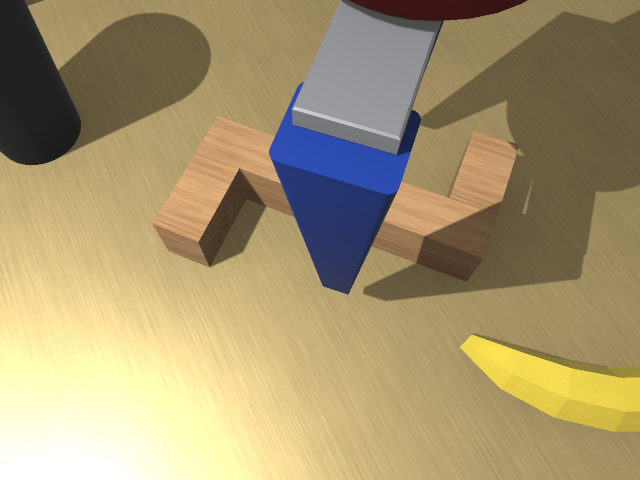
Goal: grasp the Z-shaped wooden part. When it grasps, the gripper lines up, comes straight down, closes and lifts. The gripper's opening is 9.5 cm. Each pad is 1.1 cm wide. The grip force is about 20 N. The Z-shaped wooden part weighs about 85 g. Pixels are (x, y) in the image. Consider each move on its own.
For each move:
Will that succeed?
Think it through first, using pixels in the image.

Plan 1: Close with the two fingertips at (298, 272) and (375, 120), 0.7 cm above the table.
Way in: clear.
The fingers overlap it by 2.2 cm from their tips.
Width at the pads: 2.1 cm
Once gripped, the pads press on it head-on.
Weight: about 85 g
Center of mass: (341, 198), 0.4 cm horizontally from the middle of where it's gripped
The pads can hold that.
Answer: Yes

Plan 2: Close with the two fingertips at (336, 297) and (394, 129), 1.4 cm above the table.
Way in: clear.
The fingers overlap it by 1.6 cm from their tips.
Width at the pads: 2.2 cm
Once gripped, the pads press on it head-on.
Weight: about 85 g
Center of mass: (341, 198), 1.3 cm horizontally from the middle of where it's gripped
The pads can hold that.
Answer: Yes

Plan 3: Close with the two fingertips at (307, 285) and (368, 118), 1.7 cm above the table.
Way in: clear.
The fingers overlap it by 1.3 cm from their tips.
Width at the pads: 2.2 cm
Once gripped, the pads press on it head-on.
Weight: about 85 g
Center of mass: (341, 198), 0.1 cm horizontally from the middle of where it's gripped
The pads can hold that.
Answer: Yes

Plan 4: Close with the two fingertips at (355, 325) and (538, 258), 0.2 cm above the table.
Way in: clear.
The fingers overlap it by 2.7 cm from their tips.
They meet a corner or a slope.
That's too steep for friction to hold.
Answer: No

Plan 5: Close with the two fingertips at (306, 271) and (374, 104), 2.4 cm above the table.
Way in: clear.
The fingers overlap it by 0.5 cm from their tips.
Width at the pads: 2.1 cm
Once gripped, the pads press on it head-on.
Weight: about 85 g
Center of mass: (341, 198), 0.1 cm horizontally from the middle of where it's gripped
The pads can hold that.
Answer: Yes
